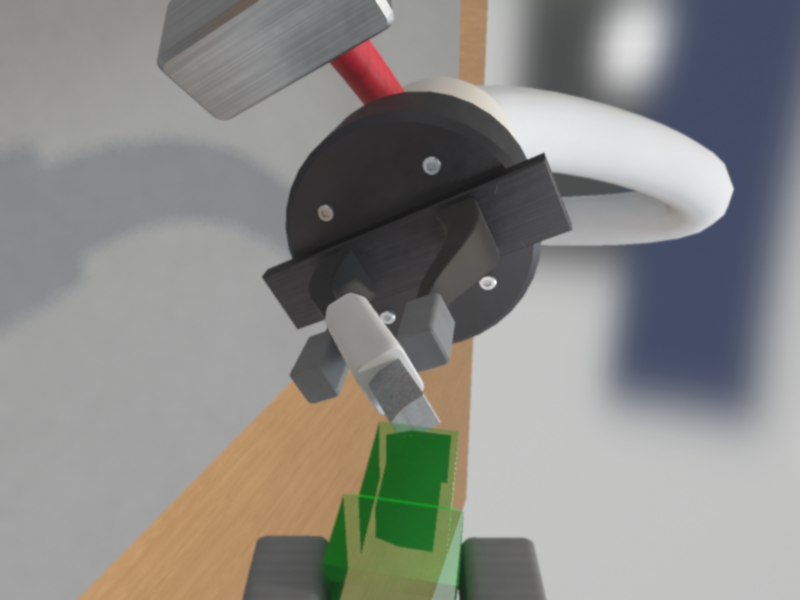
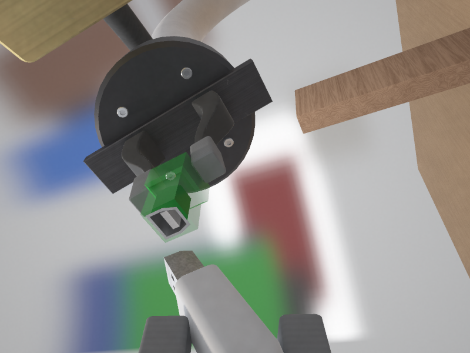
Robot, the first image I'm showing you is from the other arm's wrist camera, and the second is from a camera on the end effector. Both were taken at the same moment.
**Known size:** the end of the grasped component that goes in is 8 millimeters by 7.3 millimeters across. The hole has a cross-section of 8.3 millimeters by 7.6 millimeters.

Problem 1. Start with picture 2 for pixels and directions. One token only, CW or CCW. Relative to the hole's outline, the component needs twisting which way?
CCW

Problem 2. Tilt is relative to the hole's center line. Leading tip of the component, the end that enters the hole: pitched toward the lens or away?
Away

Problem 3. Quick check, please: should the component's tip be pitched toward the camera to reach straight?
Yes

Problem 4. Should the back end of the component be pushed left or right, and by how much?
Left, 26°

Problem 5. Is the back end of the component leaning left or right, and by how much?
Right, 26°

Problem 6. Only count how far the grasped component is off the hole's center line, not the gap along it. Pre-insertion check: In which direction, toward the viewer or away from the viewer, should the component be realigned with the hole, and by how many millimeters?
Toward the viewer, 2 mm
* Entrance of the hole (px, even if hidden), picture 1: x=417, y=456
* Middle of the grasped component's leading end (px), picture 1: x=414, y=420
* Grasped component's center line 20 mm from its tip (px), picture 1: x=377, y=361
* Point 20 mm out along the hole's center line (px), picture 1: x=432, y=369
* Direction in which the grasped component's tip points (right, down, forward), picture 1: [0.35, 0.41, -0.84]
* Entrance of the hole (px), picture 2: x=169, y=221
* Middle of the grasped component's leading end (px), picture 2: x=179, y=264
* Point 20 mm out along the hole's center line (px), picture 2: x=155, y=279
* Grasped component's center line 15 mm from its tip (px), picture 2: x=204, y=302
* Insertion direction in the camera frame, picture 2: [-0.01, -0.53, 0.85]
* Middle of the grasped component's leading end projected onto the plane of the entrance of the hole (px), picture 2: x=185, y=231
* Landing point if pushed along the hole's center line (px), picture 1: x=403, y=477
